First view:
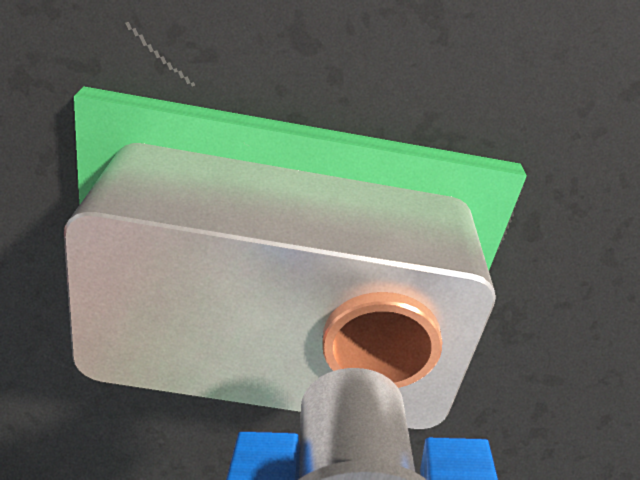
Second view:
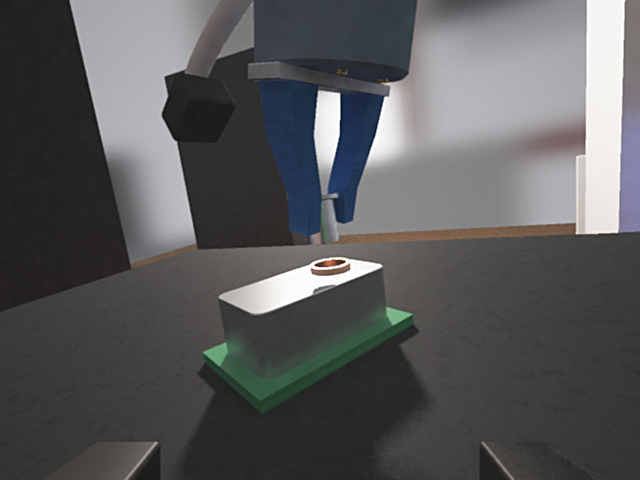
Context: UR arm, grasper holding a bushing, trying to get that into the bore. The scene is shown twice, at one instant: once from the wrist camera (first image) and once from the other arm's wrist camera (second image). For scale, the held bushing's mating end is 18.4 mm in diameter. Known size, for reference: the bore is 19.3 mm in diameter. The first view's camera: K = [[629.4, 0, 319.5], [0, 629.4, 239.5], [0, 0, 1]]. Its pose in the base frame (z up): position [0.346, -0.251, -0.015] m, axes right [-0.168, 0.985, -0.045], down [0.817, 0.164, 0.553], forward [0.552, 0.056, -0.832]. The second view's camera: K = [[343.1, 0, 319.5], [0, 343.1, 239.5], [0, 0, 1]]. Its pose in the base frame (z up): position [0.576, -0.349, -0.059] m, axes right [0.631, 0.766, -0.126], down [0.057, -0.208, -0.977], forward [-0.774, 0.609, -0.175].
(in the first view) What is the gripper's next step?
Swing the bushing's rear end 3° to the left and 4° away from the viewer, pivoting on its leading end. Shift the bushing 6 mm to the right and 1 mm toward the viewer. Then push it straight in.

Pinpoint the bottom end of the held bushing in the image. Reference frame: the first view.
(352, 407)

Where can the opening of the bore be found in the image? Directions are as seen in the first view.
(382, 349)

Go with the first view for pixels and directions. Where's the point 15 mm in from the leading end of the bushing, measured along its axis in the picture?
(357, 475)

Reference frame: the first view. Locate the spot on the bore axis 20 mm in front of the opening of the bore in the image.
(386, 431)

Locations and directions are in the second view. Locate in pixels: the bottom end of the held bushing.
(322, 242)

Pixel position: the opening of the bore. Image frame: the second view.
(329, 263)

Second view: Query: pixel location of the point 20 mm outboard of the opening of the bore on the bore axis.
(325, 228)

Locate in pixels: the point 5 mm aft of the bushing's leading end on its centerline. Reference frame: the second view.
(321, 233)

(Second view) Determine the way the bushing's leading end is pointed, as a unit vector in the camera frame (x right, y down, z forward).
[0.15, 0.99, 0.09]

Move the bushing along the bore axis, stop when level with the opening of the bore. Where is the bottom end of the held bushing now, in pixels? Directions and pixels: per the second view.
(325, 266)

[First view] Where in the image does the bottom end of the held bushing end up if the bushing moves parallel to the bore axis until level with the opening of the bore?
(352, 353)

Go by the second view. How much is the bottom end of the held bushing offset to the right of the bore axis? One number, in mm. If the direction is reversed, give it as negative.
-3

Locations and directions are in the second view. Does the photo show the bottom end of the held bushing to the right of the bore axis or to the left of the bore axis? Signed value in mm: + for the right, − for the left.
-3
